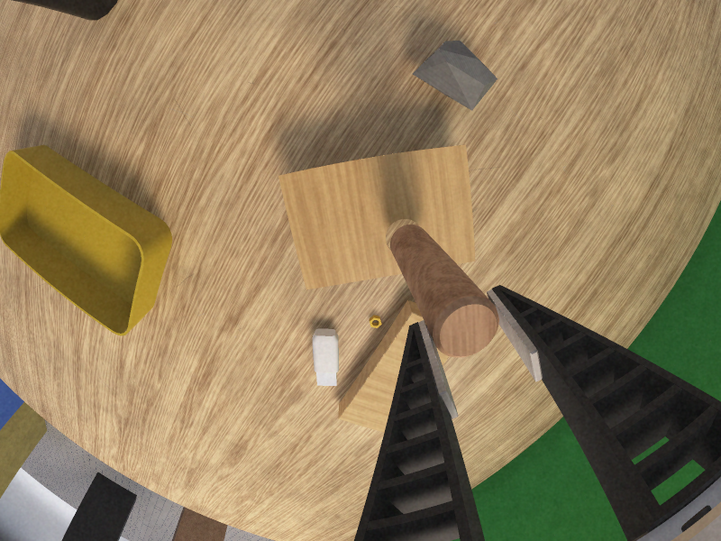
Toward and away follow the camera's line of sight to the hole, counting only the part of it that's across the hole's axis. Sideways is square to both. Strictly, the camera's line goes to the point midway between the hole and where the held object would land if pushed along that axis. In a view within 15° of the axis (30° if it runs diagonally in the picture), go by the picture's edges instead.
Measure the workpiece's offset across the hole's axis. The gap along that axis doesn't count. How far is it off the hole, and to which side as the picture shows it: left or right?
1 mm to the right
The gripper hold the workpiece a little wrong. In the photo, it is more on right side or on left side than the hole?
Right side
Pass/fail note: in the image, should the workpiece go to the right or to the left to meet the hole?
To the left
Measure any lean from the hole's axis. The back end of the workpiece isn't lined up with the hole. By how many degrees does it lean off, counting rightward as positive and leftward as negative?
+2.7°
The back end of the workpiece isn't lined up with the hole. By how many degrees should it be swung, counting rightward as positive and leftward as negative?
-2.7°
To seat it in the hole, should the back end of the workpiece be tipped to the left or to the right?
left
